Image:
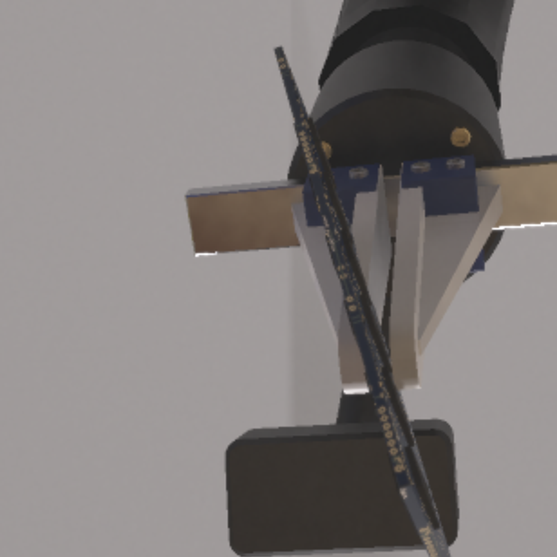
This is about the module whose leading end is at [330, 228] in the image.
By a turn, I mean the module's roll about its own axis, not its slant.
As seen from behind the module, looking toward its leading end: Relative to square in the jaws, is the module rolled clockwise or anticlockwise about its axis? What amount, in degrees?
clockwise, 13 degrees

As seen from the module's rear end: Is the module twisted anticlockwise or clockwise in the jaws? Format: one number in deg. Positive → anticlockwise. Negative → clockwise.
-13

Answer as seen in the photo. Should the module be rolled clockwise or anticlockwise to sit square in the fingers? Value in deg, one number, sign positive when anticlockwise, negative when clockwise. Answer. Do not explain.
-13

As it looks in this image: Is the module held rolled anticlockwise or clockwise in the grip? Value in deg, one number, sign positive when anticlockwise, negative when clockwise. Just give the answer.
+13
